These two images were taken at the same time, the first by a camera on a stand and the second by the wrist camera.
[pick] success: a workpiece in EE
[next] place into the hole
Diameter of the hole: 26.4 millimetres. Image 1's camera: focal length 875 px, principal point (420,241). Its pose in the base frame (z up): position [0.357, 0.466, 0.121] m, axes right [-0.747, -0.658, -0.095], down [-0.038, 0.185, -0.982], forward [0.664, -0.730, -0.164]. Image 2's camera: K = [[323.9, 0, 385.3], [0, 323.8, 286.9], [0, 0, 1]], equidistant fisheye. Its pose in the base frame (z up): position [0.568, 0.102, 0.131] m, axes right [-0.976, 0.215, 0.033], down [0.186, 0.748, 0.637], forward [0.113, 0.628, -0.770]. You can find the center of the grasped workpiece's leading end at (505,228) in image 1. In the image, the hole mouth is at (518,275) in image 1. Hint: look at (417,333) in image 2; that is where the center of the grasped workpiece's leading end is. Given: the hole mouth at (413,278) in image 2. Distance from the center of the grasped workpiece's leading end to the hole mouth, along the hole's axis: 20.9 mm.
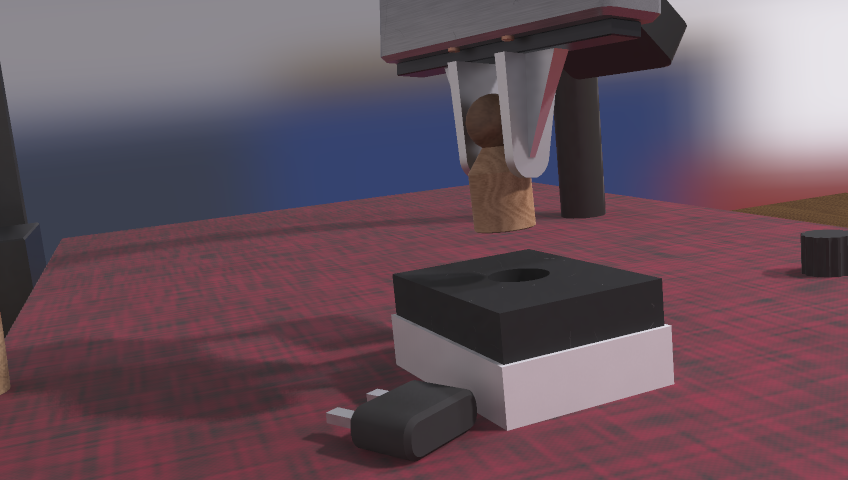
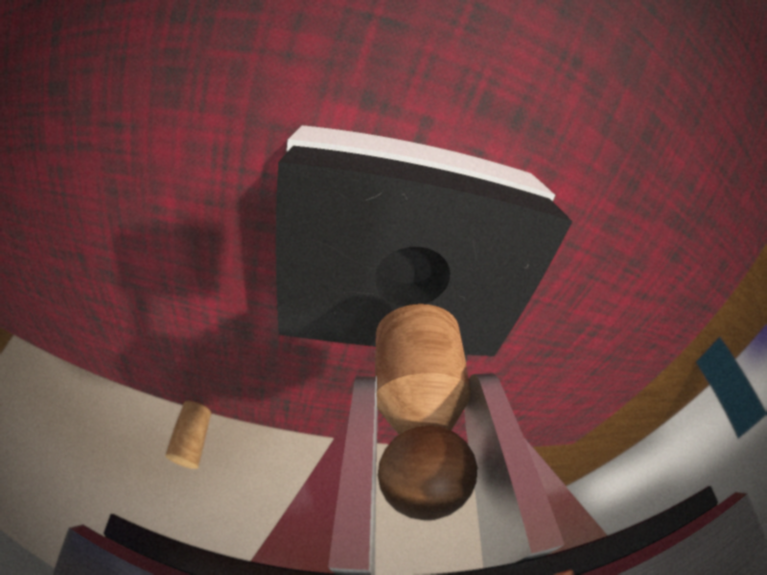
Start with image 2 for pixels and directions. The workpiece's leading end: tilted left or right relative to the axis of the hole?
Right

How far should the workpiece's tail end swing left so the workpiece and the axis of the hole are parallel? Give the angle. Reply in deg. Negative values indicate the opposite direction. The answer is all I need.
-2

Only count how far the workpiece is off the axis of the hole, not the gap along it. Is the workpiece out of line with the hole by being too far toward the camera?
No

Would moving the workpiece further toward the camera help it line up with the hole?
Yes

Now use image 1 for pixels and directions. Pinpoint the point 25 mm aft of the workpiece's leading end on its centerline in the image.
(498,168)

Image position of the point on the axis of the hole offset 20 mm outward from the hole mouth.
(515,228)

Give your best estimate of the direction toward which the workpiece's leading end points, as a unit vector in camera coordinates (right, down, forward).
[0.12, 0.98, 0.13]

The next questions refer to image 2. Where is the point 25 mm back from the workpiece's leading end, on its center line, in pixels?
(423,403)

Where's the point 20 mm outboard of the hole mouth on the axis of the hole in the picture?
(419,319)

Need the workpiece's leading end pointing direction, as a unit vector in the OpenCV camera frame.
[0.01, -0.64, 0.77]

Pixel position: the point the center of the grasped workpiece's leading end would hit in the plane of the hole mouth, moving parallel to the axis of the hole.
(411,290)

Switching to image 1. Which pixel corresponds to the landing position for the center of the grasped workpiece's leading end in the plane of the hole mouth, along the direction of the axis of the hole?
(509,277)

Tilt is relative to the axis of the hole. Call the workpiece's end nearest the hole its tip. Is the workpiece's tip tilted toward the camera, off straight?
Yes.
